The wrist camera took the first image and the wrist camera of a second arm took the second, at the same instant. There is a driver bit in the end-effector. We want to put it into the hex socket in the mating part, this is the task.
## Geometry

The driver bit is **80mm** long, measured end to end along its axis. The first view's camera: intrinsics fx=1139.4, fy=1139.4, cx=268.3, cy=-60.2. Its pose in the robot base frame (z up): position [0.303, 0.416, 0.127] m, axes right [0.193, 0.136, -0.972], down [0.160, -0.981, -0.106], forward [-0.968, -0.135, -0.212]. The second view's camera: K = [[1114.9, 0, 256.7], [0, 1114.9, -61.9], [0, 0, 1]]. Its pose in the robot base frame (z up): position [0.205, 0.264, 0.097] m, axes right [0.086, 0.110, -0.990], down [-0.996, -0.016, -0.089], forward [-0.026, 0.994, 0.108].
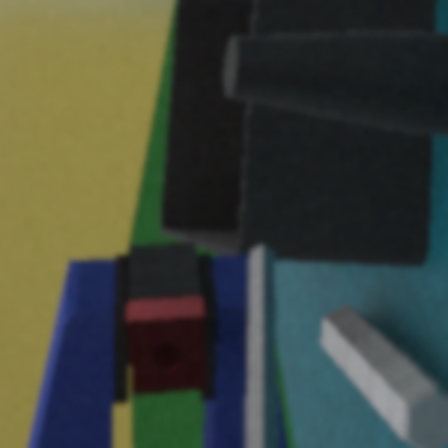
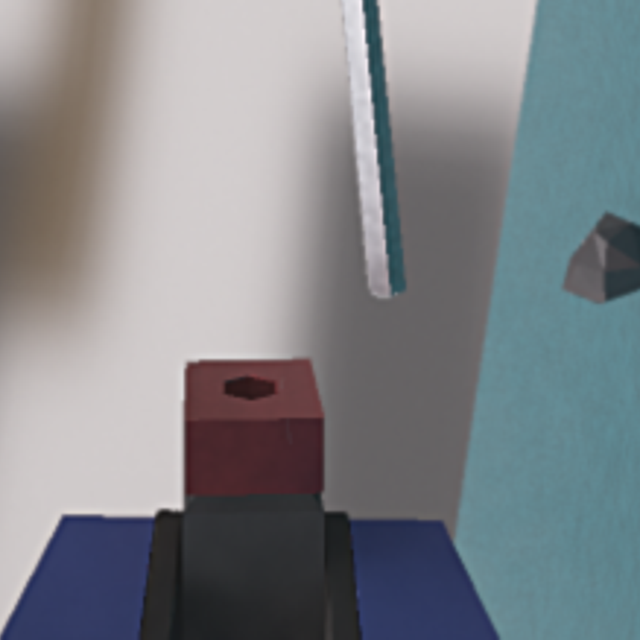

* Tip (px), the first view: (262, 257)
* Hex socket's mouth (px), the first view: (167, 355)
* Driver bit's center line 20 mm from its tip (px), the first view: (262, 343)
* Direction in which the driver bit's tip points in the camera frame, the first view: [-0.01, -0.19, 0.98]
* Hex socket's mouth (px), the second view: (250, 387)
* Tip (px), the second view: (387, 290)
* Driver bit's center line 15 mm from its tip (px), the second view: (370, 115)
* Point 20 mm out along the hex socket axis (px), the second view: (251, 109)
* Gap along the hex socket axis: 2.4 mm
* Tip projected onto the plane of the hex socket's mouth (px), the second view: (387, 318)
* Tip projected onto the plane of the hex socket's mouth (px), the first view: (260, 249)

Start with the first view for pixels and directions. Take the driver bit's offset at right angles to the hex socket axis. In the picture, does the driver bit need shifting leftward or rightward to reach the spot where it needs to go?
It needs shifting leftward.

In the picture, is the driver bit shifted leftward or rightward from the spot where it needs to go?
It's shifted rightward.

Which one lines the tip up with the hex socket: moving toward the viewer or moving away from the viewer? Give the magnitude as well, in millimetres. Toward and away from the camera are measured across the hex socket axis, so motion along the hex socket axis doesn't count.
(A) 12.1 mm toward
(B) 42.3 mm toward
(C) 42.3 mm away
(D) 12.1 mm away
D

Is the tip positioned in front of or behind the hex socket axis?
In front

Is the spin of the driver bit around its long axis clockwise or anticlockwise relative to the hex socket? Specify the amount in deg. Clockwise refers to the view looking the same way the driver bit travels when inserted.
Can't tell exactly from this view: probably between 24° clockwise and 4° anticlockwise. A closer look or another angle would help.

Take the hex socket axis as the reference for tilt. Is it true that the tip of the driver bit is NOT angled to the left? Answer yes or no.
yes

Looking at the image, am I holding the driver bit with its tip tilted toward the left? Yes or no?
No

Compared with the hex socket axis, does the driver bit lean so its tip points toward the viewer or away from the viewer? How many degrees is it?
1° toward

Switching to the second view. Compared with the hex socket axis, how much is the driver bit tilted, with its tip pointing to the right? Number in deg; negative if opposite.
6

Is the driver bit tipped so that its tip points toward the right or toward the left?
Its tip points toward the right.
